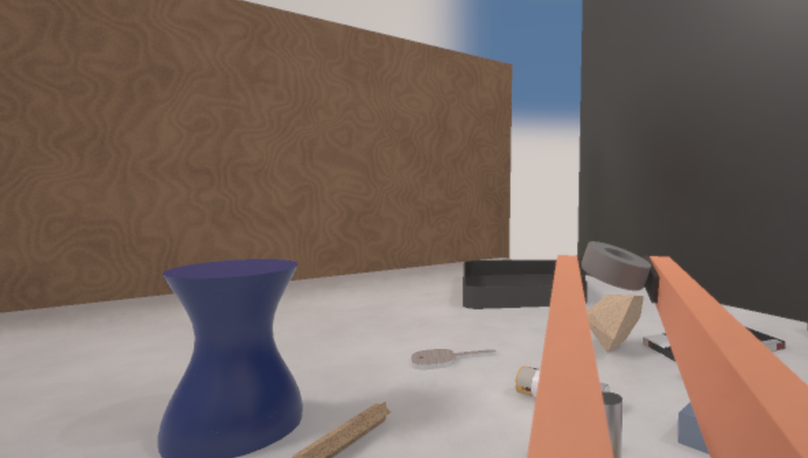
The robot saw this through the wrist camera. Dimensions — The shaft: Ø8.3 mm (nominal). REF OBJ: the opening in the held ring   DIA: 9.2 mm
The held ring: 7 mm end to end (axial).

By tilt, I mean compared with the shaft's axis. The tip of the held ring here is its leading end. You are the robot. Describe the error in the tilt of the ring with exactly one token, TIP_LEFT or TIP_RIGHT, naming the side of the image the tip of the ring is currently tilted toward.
TIP_LEFT
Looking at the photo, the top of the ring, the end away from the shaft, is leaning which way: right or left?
right
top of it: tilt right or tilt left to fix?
left
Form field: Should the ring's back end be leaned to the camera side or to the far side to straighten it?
The back end should be leaned 3.4° to the far side.
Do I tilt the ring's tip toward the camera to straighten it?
Yes.
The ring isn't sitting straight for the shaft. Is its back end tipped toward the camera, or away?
Toward
